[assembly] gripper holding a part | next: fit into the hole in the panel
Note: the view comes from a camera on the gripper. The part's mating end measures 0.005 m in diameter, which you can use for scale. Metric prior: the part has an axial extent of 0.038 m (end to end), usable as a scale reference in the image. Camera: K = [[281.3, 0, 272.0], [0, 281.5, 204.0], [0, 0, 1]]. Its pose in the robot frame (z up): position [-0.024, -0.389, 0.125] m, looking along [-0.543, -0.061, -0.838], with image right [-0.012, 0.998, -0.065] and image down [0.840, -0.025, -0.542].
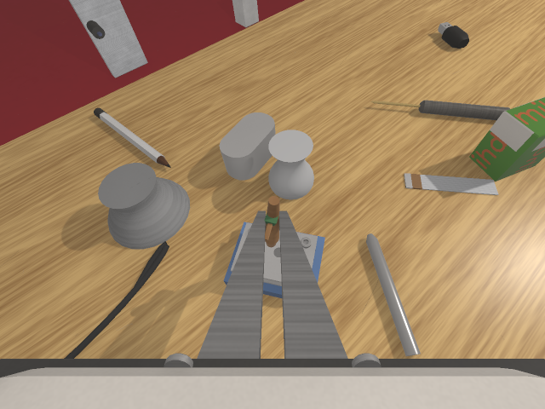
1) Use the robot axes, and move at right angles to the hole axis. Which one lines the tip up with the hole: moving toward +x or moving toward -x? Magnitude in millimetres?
0.0 mm
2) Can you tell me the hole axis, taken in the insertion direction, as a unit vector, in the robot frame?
[0.00, 0.00, -1.00]
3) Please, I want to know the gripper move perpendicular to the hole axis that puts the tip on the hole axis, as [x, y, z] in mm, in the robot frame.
[0.0, 3.3, 0.0]
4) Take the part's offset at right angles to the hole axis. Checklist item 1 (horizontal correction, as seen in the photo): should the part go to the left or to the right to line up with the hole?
Right
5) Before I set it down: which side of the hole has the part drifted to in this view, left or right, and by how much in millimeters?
Left, 3.3 millimeters
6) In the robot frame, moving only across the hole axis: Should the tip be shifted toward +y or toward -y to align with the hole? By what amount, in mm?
3.3 mm +y
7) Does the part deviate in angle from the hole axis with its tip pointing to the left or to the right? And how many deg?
6 deg left
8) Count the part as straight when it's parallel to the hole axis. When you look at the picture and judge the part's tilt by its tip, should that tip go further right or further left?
The tip should go further right.
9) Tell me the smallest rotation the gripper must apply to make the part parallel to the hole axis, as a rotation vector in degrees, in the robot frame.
[6, 0, 0]
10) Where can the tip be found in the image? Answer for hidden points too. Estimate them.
(271, 242)
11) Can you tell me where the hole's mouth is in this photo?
(278, 252)
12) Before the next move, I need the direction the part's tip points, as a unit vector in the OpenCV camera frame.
[-0.03, 0.54, 0.84]
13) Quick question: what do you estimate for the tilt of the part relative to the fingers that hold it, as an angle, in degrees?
61
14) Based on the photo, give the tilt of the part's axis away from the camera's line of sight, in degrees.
25
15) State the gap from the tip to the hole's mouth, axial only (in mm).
12.1
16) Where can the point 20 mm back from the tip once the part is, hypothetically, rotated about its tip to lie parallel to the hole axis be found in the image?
(267, 223)
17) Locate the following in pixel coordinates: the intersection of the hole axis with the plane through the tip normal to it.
(277, 242)
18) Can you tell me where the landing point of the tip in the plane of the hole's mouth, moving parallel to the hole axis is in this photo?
(272, 252)
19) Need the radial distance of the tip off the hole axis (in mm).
3.3
